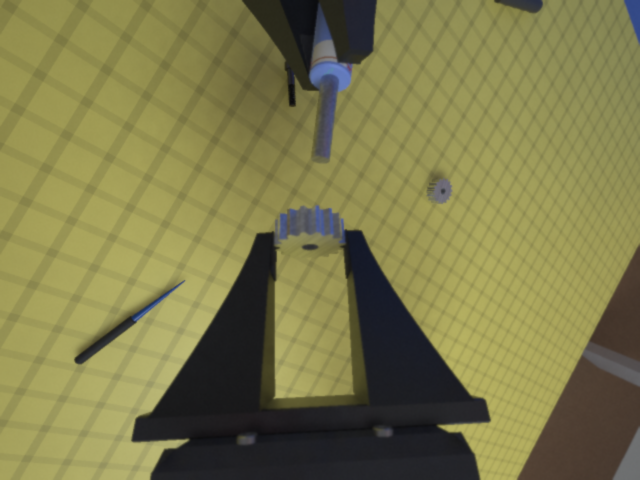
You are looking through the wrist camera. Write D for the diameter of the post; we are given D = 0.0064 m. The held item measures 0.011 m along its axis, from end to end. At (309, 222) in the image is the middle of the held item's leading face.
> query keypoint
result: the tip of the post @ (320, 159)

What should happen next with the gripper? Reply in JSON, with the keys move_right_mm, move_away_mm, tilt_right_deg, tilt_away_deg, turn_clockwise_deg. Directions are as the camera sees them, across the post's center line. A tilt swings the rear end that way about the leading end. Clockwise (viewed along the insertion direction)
{"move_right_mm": 1.2, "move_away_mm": -19.2, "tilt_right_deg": -8, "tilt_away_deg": 19, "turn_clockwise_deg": 0}
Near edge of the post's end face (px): (320, 156)
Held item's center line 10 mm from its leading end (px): (310, 245)
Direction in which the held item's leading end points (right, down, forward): [-0.04, -0.92, 0.40]
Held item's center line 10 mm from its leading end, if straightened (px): (306, 247)
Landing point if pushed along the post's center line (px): (314, 177)
